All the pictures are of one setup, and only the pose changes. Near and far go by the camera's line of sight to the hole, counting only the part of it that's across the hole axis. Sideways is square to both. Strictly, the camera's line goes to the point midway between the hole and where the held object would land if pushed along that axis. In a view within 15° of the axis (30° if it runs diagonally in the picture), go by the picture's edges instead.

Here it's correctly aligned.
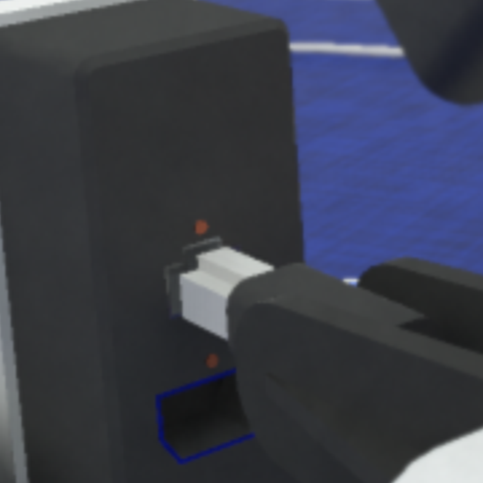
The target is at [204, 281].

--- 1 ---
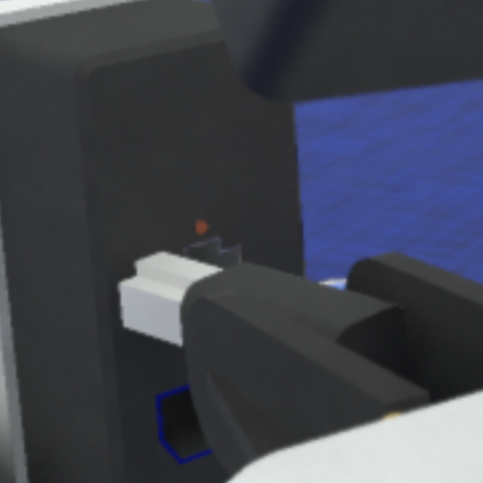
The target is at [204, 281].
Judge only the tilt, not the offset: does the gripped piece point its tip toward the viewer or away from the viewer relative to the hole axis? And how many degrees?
7° toward

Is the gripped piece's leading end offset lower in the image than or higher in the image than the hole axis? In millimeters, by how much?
5 mm lower

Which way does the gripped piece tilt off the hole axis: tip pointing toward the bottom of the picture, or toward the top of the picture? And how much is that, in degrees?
6° down

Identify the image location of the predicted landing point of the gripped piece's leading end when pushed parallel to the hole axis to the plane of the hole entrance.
[145, 289]

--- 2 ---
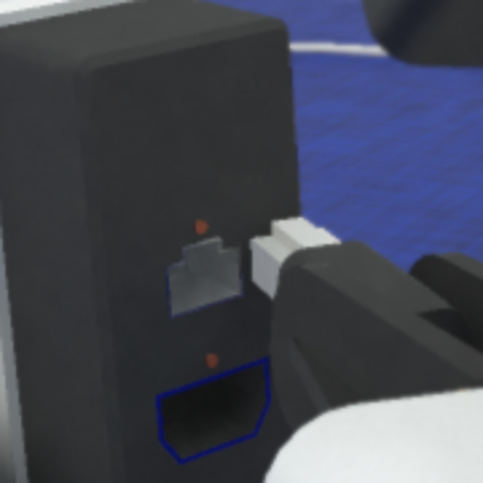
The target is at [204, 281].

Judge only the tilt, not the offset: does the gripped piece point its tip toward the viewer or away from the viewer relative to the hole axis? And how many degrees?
10° away

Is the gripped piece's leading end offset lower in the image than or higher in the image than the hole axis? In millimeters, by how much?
9 mm higher

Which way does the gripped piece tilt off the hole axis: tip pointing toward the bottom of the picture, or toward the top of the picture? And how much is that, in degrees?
8° up

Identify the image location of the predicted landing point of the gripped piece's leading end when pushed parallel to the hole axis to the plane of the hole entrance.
[271, 247]

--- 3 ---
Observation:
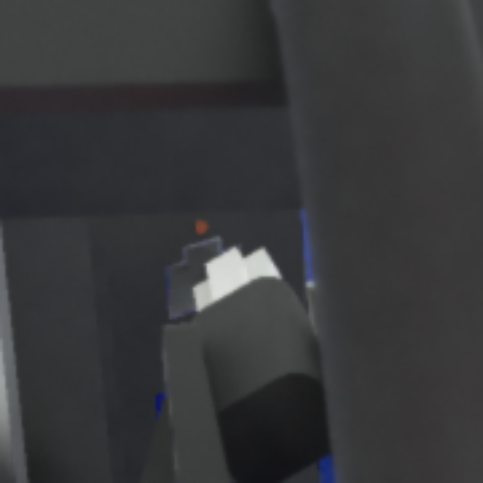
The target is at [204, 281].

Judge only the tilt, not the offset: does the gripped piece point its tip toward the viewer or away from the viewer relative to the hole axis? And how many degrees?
21° away

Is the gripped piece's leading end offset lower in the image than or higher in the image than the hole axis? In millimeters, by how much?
2 mm higher

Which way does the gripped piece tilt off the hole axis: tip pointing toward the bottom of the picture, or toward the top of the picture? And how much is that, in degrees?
19° up

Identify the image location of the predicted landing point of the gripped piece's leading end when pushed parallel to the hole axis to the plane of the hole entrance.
[197, 266]

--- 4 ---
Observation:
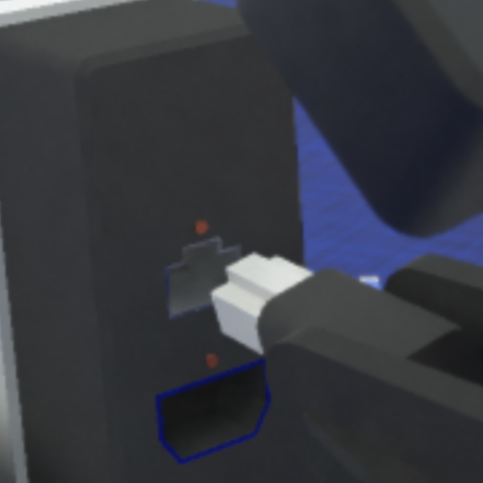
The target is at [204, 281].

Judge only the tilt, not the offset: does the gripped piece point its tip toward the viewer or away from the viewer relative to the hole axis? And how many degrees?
2° away

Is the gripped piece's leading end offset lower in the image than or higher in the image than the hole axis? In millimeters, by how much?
1 mm higher

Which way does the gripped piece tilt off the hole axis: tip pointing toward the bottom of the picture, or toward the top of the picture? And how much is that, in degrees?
1° up

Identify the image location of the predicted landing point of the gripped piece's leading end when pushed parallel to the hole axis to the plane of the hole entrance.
[200, 271]

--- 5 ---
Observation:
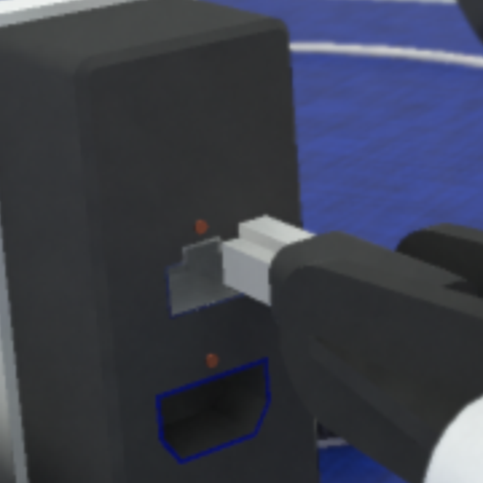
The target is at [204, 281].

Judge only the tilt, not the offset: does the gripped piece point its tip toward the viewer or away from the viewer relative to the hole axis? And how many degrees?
0°

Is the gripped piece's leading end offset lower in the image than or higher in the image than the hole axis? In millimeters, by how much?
7 mm higher

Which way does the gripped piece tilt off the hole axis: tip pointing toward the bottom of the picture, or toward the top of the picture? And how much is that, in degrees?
0°

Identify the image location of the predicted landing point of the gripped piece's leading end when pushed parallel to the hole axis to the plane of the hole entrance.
[253, 253]

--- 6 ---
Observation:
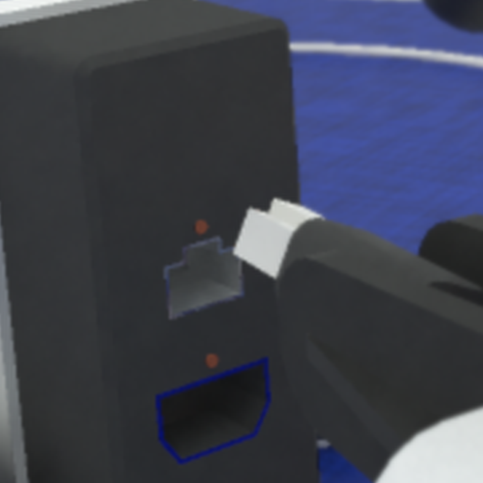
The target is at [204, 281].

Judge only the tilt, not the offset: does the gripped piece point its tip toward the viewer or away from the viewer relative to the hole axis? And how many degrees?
5° away

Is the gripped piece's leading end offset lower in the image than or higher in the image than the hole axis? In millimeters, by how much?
10 mm higher

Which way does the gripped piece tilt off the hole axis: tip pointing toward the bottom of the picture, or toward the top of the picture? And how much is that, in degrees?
4° up

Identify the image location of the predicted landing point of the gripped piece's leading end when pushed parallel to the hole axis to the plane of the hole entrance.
[197, 208]

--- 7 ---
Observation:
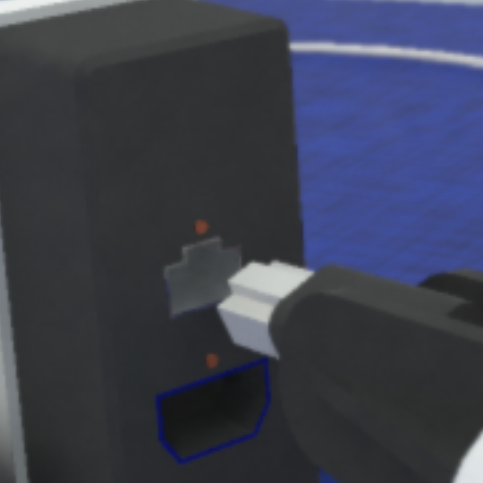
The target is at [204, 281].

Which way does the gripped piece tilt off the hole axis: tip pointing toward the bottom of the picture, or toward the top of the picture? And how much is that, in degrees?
4° down

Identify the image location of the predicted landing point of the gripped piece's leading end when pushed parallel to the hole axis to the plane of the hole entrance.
[222, 287]
